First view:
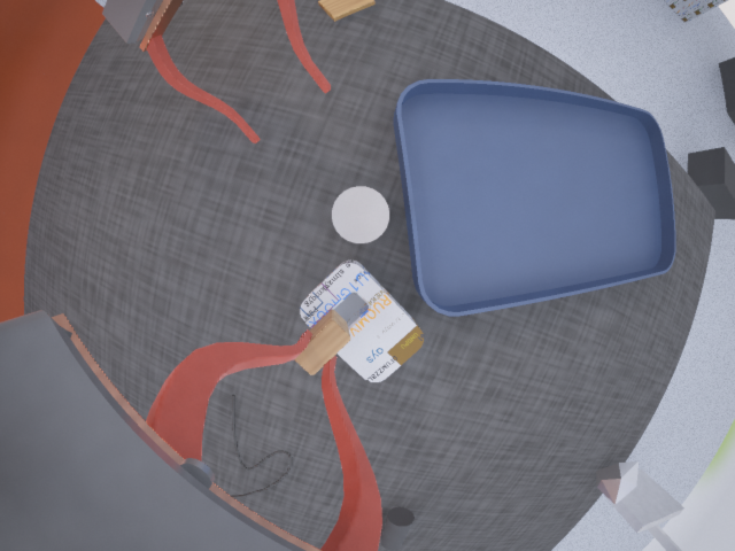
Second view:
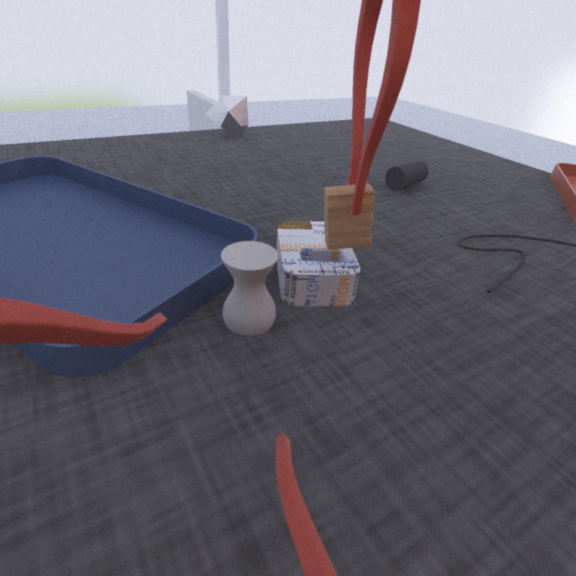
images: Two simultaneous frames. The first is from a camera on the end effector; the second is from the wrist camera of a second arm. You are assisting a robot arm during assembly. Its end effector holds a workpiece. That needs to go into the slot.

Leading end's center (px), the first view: x=323, y=331
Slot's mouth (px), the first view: x=345, y=315
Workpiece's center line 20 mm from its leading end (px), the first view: x=322, y=341
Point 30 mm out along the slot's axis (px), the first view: x=342, y=331
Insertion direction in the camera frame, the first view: [-0.03, -0.12, 0.99]
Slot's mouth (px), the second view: x=322, y=254
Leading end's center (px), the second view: x=347, y=243
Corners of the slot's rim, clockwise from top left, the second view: x=299, y=248, x=342, y=249, x=346, y=260, x=302, y=260
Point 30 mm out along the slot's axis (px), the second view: x=328, y=208
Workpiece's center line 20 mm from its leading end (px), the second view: x=348, y=211
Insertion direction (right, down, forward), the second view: [-0.06, 0.82, 0.58]
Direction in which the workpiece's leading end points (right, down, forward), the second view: [0.06, 0.81, 0.58]
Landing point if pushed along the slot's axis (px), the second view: x=345, y=257
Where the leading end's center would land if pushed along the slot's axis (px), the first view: x=325, y=326

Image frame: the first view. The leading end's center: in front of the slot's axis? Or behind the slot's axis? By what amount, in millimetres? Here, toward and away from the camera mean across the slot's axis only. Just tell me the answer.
10.0 mm behind

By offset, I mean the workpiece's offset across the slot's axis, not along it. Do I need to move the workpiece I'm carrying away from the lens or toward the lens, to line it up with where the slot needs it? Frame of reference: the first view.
I need to move it toward the lens.

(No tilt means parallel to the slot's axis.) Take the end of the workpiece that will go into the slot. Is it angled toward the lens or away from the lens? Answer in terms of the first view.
Away from the lens

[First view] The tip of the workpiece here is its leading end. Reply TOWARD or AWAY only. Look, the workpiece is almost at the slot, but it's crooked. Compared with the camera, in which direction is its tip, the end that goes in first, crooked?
AWAY

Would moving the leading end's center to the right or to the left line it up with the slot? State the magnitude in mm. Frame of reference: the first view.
9.0 mm right

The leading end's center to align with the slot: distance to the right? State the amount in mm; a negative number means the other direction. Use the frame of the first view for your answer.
9.0

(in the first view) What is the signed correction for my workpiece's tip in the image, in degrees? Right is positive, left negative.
3.6°

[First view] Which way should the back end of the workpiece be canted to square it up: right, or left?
It should be canted left.
